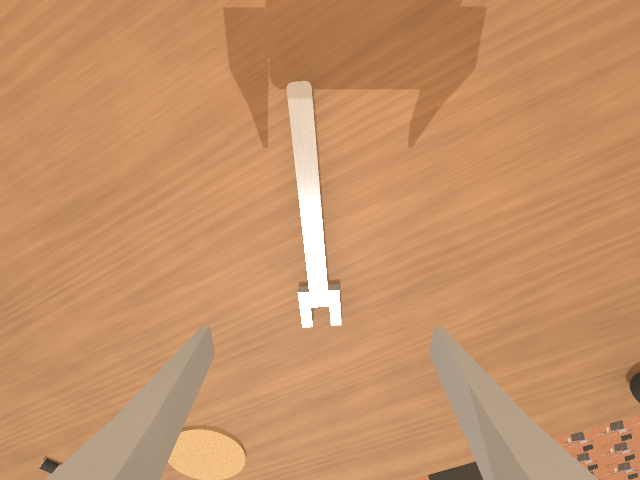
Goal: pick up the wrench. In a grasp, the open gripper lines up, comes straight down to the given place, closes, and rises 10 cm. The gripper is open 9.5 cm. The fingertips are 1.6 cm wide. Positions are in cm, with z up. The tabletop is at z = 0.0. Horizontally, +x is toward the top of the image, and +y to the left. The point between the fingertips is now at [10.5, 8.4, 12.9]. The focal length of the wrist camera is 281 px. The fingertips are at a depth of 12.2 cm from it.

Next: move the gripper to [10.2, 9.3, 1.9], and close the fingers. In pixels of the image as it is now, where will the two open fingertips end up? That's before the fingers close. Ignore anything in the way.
[251, 245] and [369, 245]

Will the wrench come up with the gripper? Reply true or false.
false

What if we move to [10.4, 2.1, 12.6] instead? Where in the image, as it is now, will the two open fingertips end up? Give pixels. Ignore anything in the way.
[356, 336] and [571, 337]

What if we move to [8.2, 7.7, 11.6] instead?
[242, 357] and [429, 358]

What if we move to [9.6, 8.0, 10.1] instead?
[241, 314] and [417, 315]

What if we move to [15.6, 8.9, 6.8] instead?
[230, 192] and [397, 192]
